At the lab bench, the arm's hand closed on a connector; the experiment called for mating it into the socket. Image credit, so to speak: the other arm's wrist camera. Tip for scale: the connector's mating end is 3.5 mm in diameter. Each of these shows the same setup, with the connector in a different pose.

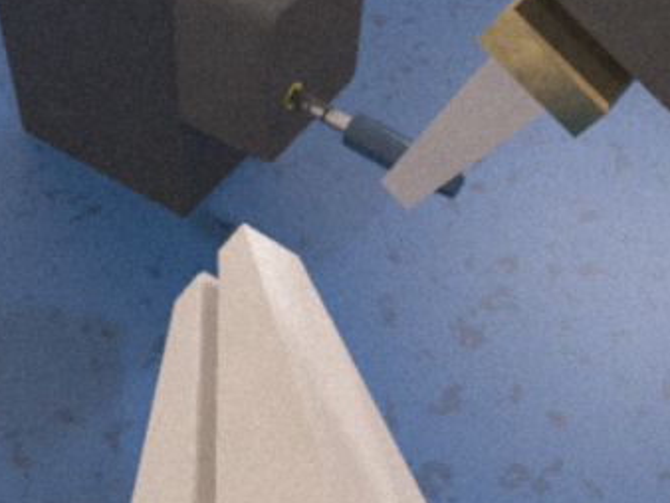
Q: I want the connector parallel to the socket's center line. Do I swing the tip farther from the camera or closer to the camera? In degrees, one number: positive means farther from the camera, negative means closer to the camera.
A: -3.1

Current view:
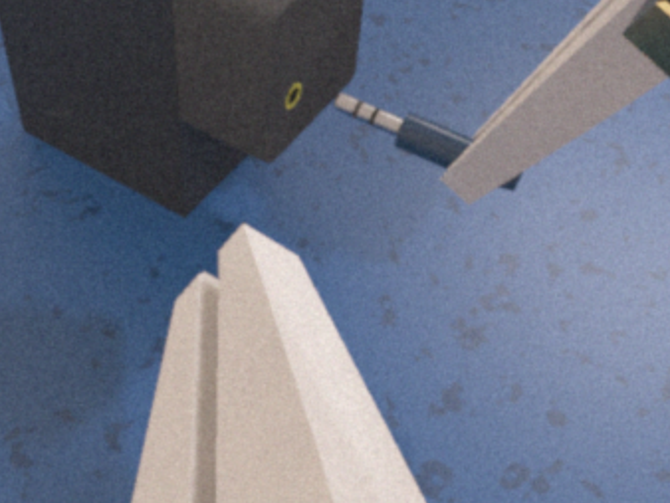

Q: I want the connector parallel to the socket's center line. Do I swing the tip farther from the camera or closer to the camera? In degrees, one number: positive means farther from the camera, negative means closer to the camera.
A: 6.6

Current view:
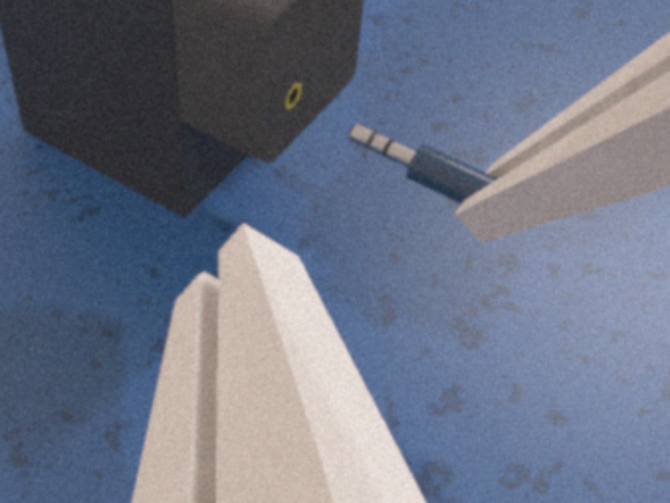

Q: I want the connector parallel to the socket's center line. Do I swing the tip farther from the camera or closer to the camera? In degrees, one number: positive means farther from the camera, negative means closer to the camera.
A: 0.0

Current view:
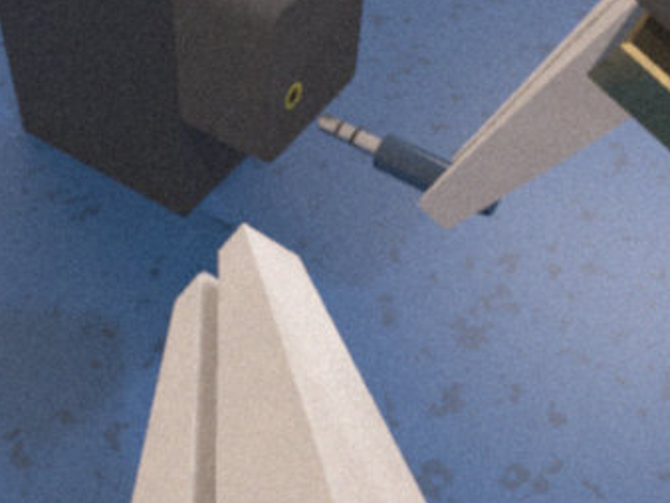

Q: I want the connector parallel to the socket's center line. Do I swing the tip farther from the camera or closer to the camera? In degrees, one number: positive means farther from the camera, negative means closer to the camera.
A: -2.4

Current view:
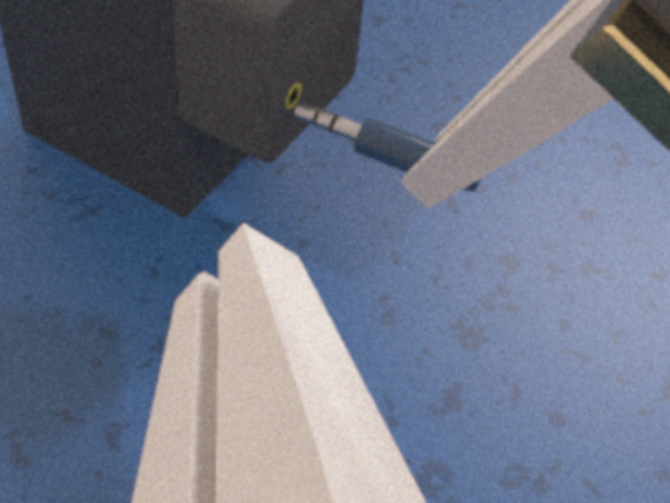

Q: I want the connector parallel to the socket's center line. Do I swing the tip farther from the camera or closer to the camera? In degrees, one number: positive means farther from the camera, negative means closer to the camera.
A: 3.7

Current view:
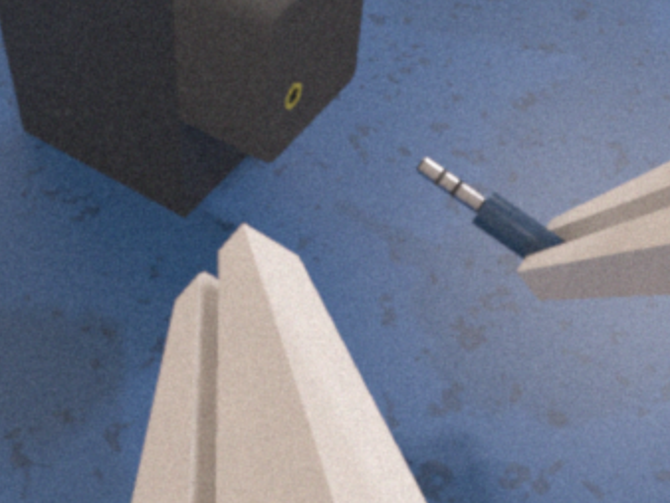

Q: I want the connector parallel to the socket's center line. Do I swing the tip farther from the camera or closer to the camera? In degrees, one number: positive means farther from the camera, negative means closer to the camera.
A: 9.3

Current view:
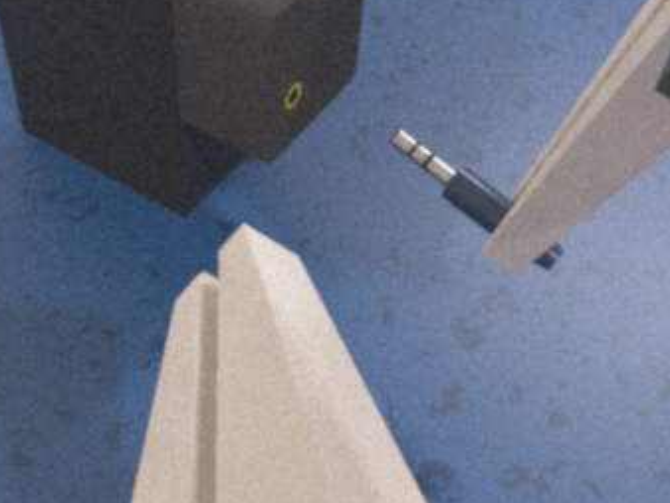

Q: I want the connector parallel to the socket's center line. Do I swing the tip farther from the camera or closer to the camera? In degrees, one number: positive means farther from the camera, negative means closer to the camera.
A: 2.9
